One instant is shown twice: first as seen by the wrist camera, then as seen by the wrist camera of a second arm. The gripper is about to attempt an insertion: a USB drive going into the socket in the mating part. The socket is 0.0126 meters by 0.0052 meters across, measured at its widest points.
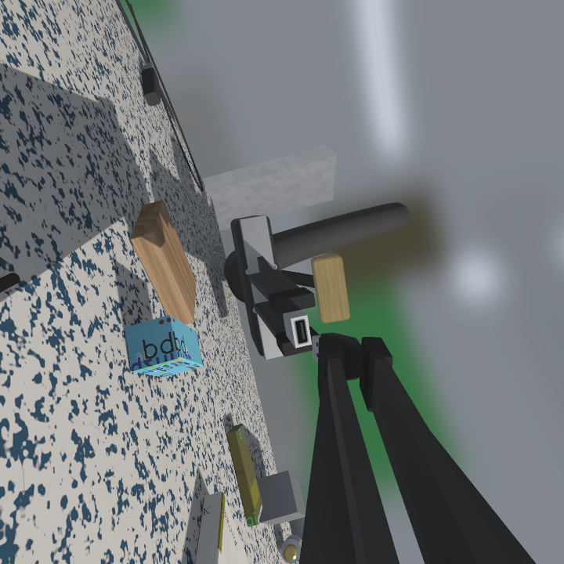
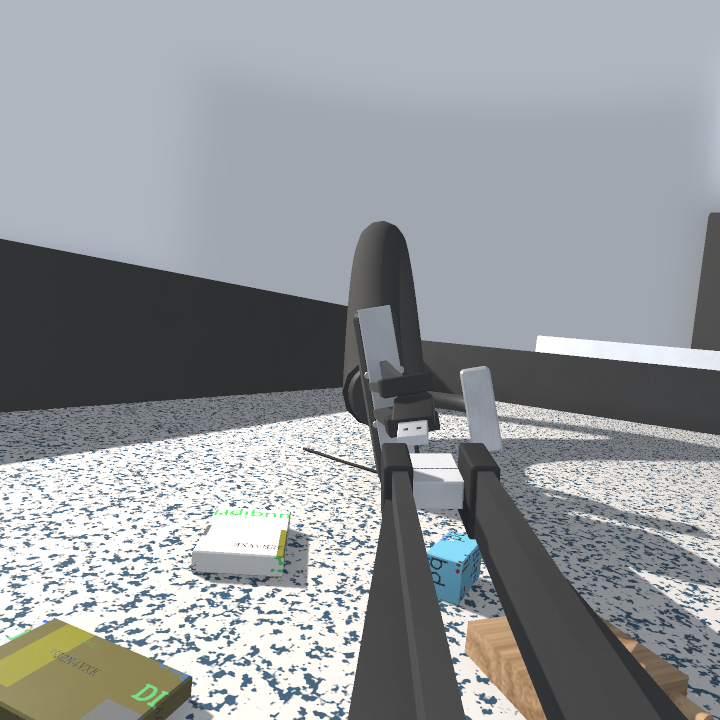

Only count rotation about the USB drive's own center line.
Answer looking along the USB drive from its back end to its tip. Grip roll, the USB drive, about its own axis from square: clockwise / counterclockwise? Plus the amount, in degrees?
3 deg counterclockwise
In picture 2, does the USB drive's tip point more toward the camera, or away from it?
toward
